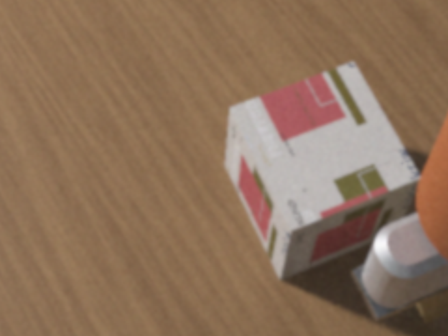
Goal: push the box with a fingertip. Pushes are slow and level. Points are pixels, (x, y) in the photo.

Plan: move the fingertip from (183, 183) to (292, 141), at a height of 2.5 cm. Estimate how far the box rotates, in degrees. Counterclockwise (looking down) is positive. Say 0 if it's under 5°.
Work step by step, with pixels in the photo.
In the photo, it goes mostly right.
The center of mass is at (316, 171). Projected to the push's height, it's at (314, 178).
The push's line passes above the center of mass.
Pushing right, above the center of mass, turns it clockwise.
Answer: -38
